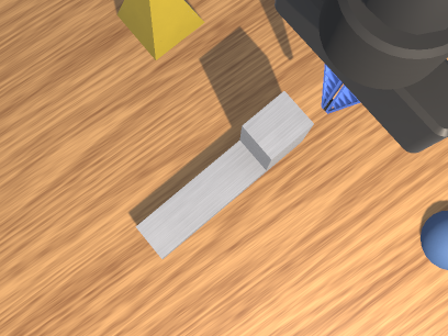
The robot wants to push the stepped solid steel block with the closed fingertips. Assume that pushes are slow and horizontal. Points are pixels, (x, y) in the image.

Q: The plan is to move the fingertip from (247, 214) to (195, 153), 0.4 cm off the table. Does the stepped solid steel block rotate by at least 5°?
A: Yes.
